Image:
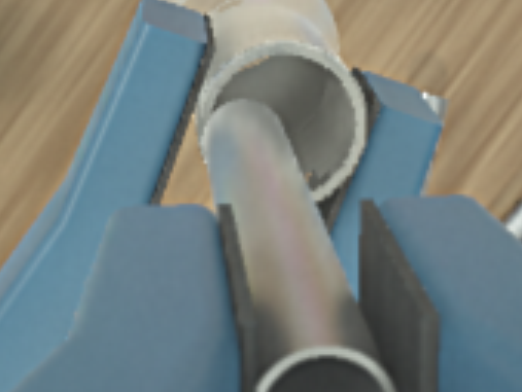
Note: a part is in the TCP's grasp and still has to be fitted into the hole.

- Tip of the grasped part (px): (243, 139)
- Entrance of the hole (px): (282, 127)
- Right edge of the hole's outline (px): (355, 126)
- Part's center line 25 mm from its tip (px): (259, 194)
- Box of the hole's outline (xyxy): [209, 54, 355, 198]
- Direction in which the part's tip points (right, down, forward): [-0.03, -0.31, 0.95]
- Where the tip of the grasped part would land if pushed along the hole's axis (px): (242, 137)
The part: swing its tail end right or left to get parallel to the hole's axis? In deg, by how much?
0°
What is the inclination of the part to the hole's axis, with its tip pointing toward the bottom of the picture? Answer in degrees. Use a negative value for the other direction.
0
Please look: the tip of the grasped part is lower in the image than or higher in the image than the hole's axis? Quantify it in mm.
1.1 mm lower
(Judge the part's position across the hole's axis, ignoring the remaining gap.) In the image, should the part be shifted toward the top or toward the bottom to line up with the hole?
Toward the top
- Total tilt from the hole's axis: 0°
